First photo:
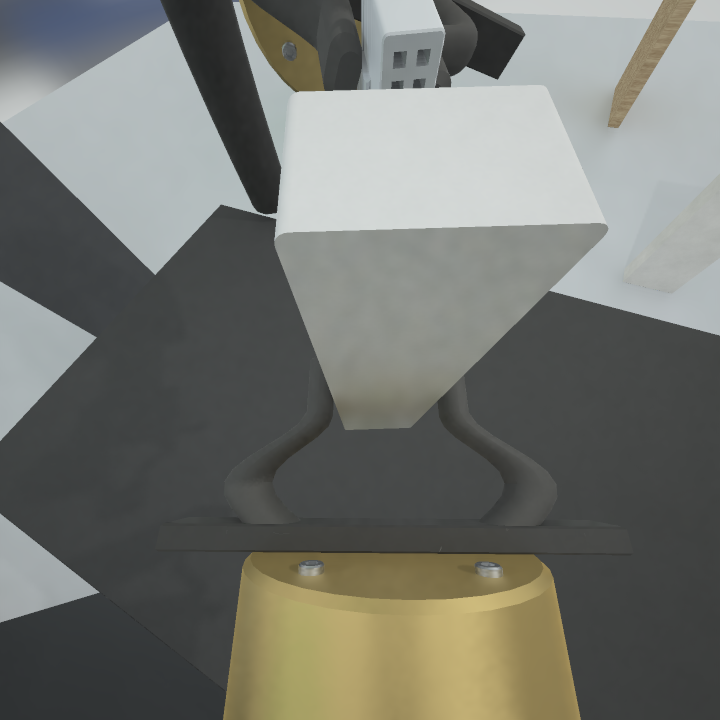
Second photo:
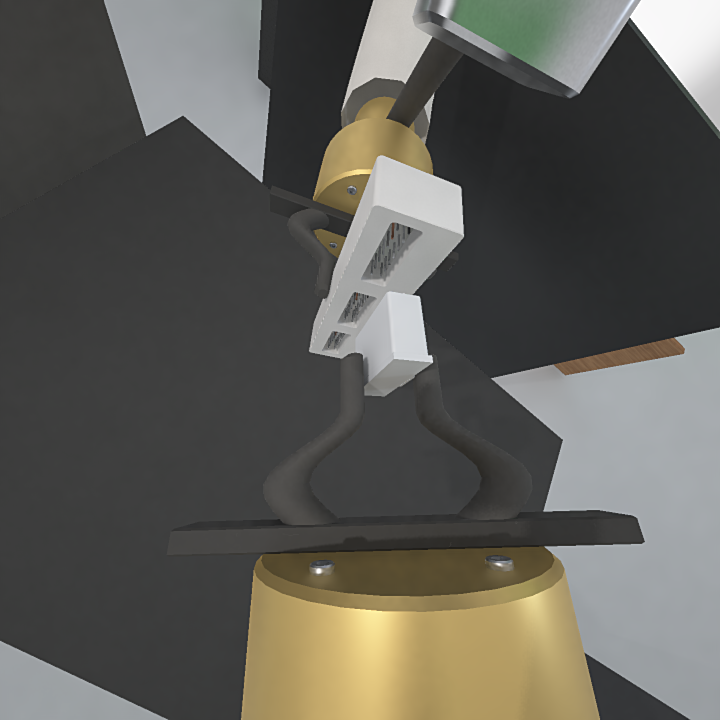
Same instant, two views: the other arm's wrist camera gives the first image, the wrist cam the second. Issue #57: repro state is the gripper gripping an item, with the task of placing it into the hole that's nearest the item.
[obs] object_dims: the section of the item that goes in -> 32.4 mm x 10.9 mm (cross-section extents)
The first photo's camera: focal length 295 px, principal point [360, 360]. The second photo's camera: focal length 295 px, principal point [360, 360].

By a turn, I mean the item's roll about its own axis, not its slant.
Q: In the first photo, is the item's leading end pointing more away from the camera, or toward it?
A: toward
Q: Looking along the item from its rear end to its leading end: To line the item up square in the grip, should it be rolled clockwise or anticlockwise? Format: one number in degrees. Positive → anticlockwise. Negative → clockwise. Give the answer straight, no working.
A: 20
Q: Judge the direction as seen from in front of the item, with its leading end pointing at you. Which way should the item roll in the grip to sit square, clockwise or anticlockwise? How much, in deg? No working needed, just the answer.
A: clockwise, 20°
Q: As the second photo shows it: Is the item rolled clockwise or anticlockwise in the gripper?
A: clockwise
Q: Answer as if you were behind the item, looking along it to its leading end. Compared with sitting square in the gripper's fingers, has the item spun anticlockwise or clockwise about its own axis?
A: clockwise
